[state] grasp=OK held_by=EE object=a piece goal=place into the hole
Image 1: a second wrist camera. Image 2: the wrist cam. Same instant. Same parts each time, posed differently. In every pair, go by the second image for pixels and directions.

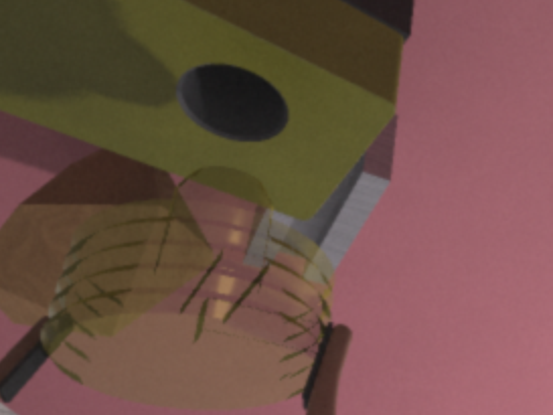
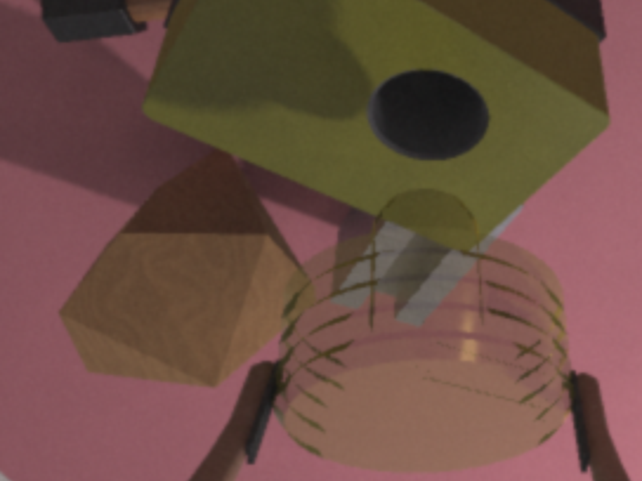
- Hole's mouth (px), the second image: (428, 117)
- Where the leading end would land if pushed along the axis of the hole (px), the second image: (427, 151)

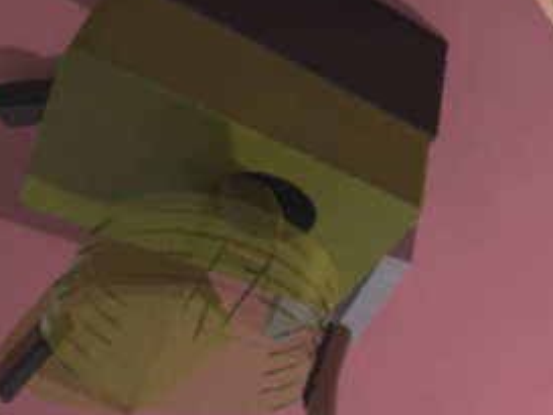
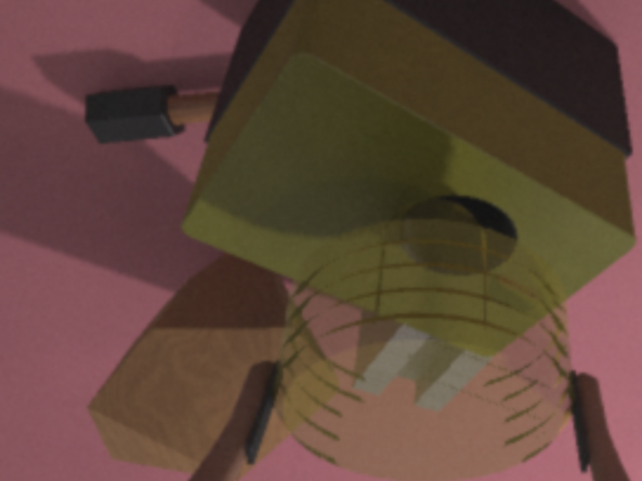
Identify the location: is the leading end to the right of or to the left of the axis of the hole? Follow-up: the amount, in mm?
Left, 5.6 mm
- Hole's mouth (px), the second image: (458, 237)
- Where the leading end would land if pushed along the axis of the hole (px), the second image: (434, 226)

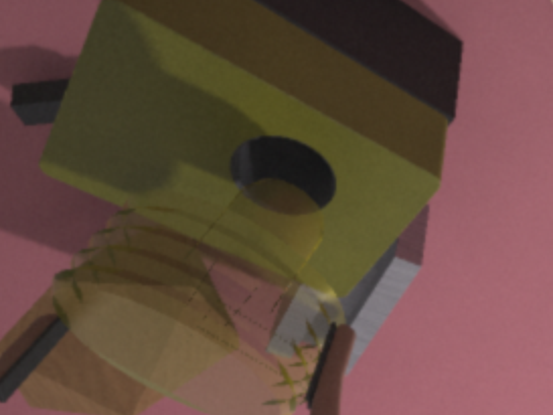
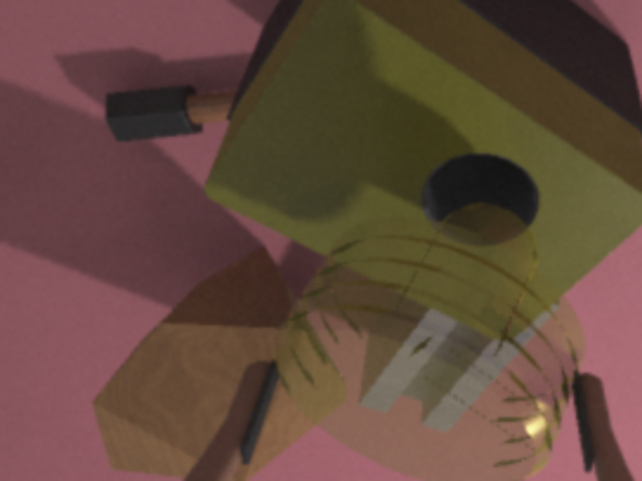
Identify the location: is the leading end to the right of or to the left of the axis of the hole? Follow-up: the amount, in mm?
Right, 3.3 mm
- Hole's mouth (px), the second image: (480, 201)
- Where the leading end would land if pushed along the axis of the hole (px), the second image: (494, 208)

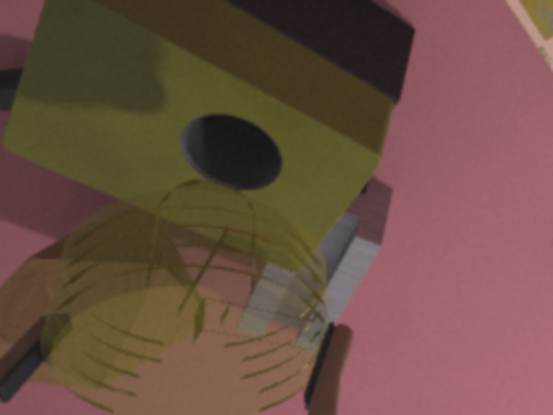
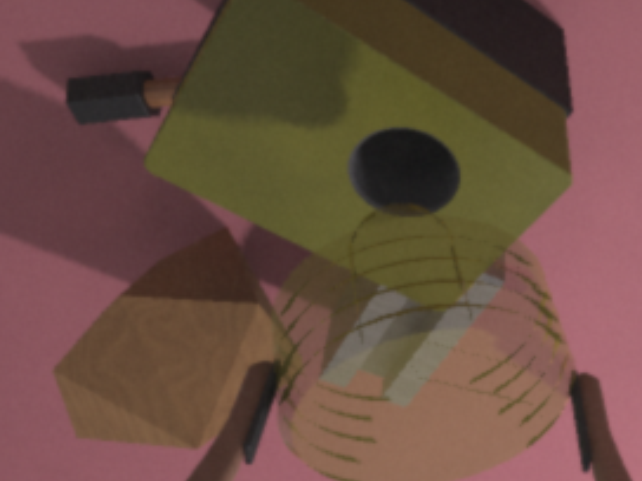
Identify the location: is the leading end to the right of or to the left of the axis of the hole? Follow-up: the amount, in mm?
Right, 0.3 mm
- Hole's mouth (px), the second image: (404, 174)
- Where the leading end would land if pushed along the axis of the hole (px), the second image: (405, 173)
